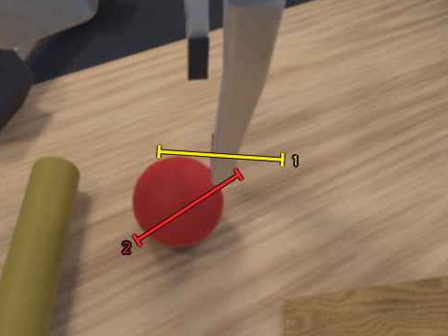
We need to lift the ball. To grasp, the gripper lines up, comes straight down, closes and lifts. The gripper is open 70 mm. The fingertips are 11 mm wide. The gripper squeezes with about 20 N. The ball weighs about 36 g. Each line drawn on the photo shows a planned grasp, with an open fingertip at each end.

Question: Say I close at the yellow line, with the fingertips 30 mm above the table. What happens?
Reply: The fingers miss it, and close on air.
